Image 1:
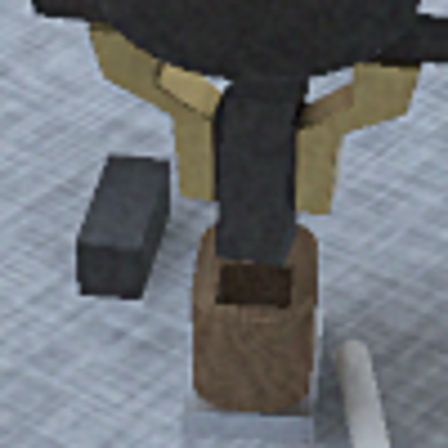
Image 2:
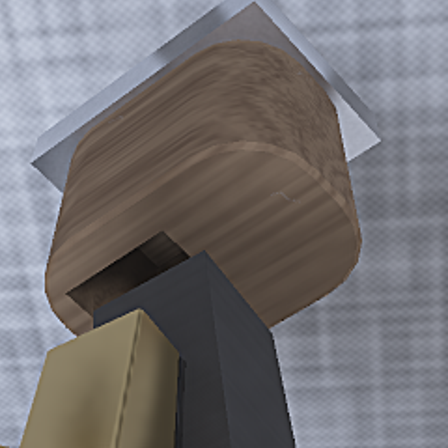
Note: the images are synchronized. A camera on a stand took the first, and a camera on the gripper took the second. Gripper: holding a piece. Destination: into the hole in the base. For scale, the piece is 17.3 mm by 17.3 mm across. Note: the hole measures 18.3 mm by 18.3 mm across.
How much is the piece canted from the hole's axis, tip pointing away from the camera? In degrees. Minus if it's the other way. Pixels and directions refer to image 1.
-5.0

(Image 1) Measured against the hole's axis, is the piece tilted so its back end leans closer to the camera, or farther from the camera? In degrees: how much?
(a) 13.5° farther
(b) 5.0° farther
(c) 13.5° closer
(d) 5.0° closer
b

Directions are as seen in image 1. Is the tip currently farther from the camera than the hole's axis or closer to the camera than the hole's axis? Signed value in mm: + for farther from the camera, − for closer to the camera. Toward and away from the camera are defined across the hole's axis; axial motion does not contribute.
5.8

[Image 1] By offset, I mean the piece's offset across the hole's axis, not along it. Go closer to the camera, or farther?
Closer.

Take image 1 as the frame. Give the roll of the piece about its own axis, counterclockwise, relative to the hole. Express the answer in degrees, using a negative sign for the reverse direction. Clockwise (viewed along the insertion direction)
-7.7

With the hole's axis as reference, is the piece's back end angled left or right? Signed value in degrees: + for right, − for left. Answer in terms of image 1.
3.3

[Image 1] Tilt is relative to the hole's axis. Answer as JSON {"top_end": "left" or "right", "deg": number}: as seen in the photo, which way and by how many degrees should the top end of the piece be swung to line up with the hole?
{"top_end": "left", "deg": 3.3}
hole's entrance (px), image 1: (255,285)
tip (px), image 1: (255,246)
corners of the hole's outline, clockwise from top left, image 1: (221,262), (294,265), (289,308), (214,304)
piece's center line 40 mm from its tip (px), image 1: (265,100)
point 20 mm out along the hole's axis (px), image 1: (255,217)
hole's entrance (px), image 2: (155,302)
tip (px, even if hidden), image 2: (183,320)
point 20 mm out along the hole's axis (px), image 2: (146,417)
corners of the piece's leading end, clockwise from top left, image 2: (98,308), (203,251), (267,331), (166,383)
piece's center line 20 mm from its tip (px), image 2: (195,443)
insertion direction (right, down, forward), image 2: [0.06, -0.44, 0.90]
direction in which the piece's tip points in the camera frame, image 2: [-0.04, -0.42, 0.91]
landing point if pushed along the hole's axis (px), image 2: (185,281)
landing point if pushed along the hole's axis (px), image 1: (255,271)
